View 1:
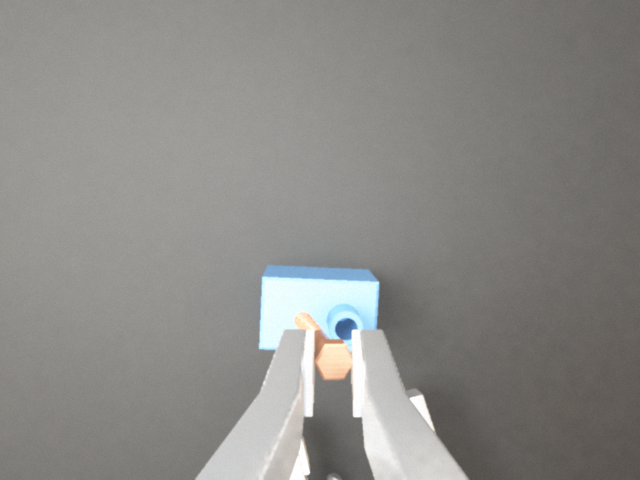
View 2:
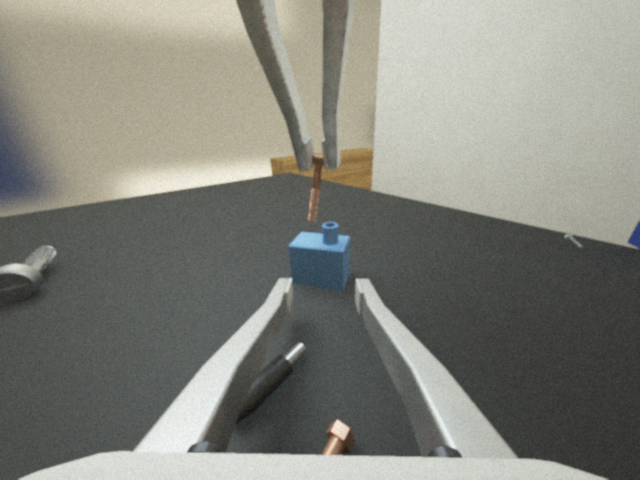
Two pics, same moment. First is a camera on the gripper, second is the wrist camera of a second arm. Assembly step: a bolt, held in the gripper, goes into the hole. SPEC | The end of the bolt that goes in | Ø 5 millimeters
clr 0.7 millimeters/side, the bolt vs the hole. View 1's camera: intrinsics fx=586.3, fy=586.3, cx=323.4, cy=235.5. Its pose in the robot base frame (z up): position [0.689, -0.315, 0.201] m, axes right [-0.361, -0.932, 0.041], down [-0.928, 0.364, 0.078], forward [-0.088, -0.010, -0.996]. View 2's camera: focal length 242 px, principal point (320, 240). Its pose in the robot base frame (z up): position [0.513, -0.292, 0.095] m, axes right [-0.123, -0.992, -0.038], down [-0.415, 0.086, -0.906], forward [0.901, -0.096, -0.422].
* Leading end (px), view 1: (302, 319)
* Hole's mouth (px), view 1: (346, 329)
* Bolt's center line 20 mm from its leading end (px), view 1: (317, 338)
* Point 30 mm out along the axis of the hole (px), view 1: (356, 360)
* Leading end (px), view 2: (312, 220)
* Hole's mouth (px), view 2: (330, 224)
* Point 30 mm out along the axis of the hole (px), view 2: (329, 174)
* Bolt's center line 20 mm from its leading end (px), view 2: (315, 189)
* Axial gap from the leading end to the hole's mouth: 1.4 mm
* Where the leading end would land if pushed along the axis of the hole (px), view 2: (312, 222)
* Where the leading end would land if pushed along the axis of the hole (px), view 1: (302, 318)
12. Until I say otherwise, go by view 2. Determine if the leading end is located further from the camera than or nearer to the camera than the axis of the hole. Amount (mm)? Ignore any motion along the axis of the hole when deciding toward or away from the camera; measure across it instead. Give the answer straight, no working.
6.0 mm further
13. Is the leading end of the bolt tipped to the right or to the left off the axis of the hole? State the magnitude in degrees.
9° left
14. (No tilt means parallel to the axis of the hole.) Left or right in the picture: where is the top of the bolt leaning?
Right
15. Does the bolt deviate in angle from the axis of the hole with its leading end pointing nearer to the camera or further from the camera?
Further
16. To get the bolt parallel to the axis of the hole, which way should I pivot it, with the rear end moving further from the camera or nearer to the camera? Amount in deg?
3° further
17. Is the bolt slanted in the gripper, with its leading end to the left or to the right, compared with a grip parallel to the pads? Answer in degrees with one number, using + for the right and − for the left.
-13
